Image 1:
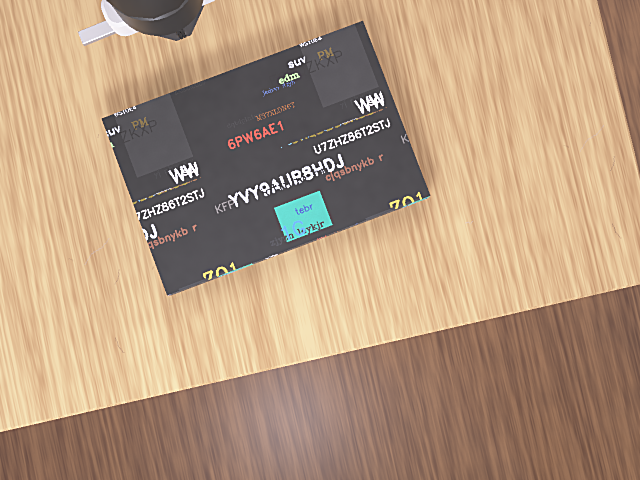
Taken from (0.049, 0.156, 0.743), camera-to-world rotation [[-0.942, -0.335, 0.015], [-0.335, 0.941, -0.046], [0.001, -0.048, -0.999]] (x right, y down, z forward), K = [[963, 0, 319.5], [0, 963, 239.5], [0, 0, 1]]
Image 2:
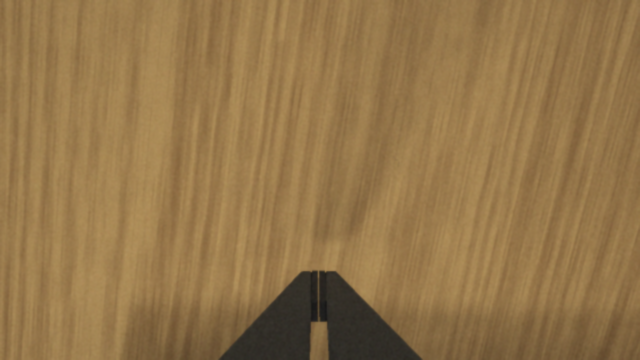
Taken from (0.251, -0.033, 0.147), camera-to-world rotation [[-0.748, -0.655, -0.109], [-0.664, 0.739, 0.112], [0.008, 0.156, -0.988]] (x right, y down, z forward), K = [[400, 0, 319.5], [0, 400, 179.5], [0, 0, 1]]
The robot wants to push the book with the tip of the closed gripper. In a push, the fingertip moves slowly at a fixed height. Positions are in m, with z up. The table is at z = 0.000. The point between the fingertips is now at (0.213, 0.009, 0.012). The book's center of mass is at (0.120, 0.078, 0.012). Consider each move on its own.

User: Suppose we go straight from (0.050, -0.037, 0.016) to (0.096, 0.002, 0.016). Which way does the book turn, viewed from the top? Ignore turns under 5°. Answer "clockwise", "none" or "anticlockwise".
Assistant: anticlockwise

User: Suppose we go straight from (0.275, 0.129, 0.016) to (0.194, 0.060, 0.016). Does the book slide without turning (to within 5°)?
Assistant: No

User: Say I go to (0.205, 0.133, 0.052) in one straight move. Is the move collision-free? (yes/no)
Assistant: yes

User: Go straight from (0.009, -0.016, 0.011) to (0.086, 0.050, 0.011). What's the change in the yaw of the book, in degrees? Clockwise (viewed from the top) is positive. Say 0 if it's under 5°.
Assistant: 0

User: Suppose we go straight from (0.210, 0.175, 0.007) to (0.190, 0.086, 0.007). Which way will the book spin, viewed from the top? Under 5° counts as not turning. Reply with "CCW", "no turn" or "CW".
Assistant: CW

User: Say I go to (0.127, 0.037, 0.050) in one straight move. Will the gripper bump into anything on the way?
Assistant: No.
